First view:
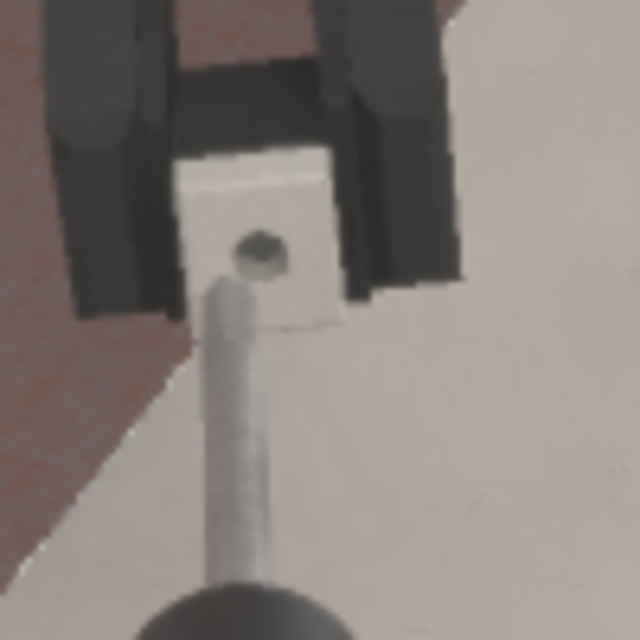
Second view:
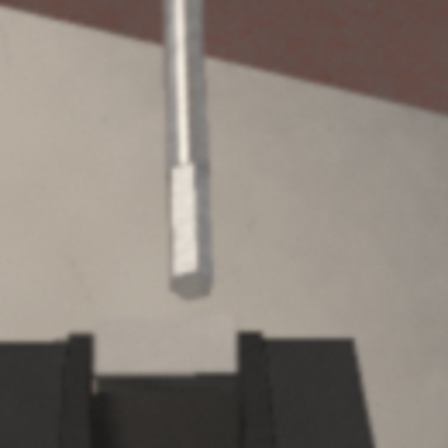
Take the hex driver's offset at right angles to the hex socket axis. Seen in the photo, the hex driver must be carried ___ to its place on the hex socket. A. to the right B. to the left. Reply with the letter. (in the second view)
B
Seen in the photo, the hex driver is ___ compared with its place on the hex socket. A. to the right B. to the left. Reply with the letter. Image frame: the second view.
A
